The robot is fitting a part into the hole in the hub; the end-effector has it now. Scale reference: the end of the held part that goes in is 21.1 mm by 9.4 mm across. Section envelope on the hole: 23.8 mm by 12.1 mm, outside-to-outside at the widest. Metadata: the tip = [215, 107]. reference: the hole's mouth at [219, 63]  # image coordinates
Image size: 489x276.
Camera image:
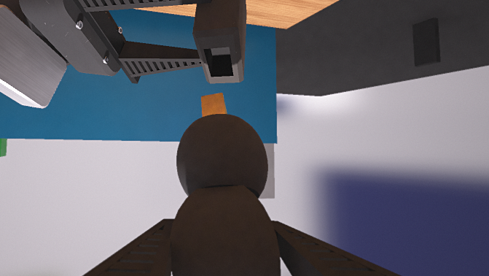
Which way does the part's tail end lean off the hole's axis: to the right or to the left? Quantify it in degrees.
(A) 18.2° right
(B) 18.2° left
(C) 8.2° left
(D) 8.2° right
D
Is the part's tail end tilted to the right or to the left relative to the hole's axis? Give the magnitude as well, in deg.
8.2° right
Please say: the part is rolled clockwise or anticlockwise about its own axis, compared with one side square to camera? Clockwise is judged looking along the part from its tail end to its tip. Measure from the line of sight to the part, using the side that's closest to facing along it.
anticlockwise
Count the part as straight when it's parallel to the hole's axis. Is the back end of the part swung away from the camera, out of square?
No
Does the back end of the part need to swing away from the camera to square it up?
Yes
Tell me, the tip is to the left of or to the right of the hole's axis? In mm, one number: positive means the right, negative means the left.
0.0
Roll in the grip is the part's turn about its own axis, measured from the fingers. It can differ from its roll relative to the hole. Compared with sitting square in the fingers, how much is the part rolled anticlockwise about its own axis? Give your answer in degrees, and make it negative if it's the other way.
12.6
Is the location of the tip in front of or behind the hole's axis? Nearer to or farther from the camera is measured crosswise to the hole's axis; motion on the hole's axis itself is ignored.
in front
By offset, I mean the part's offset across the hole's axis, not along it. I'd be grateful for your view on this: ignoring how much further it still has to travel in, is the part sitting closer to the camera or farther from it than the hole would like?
closer
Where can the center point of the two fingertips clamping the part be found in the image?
[219, 225]
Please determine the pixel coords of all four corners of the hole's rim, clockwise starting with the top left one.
[203, 49], [229, 47], [233, 75], [211, 76]
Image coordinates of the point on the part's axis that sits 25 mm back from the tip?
[219, 156]
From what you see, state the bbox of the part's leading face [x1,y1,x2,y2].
[201, 92, 227, 120]
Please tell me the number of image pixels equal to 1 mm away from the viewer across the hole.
1.2
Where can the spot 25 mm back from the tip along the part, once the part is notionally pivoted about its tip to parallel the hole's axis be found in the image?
[210, 159]
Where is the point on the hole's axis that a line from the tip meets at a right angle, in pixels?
[215, 110]
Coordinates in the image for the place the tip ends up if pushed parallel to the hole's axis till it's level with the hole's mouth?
[219, 59]
